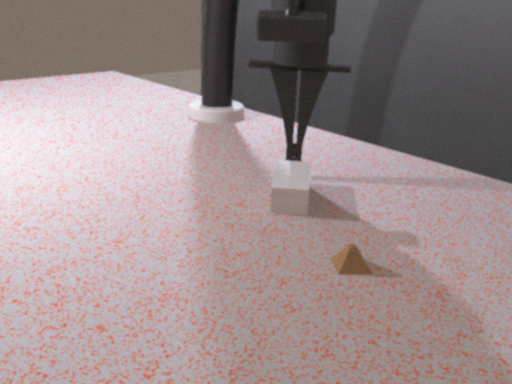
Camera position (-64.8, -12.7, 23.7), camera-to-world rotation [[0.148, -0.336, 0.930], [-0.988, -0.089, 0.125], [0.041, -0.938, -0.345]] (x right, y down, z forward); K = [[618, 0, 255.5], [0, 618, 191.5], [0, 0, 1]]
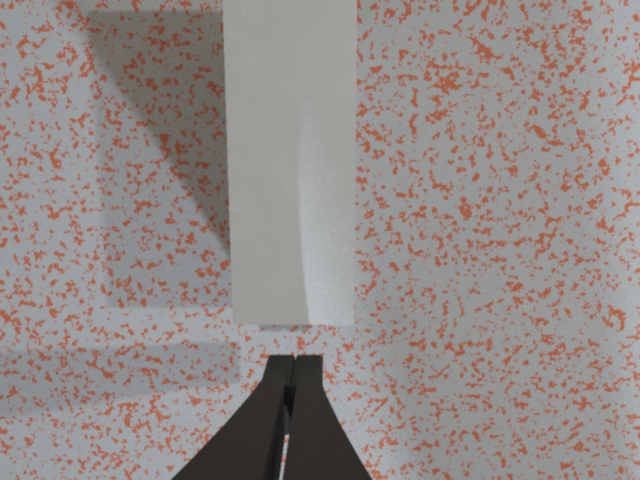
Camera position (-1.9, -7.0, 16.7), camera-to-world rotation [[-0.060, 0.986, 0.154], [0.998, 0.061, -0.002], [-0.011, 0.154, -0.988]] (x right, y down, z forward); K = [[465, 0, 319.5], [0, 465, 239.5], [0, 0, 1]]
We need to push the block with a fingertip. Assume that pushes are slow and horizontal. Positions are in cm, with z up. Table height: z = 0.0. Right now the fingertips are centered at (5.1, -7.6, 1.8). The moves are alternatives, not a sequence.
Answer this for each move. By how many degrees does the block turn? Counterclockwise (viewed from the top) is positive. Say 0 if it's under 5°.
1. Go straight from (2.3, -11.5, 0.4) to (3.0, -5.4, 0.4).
42
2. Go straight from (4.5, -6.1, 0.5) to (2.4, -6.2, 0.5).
0
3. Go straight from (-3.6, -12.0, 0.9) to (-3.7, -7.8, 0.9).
-29
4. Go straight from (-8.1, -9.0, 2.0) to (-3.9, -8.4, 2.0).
0
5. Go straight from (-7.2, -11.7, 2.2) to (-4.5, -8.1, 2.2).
-28
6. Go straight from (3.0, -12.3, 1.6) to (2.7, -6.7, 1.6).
33
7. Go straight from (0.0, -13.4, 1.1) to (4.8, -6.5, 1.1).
25
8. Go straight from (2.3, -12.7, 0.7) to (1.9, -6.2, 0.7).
39
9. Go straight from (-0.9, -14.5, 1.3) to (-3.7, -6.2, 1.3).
-33
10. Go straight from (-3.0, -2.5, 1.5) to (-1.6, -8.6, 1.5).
0
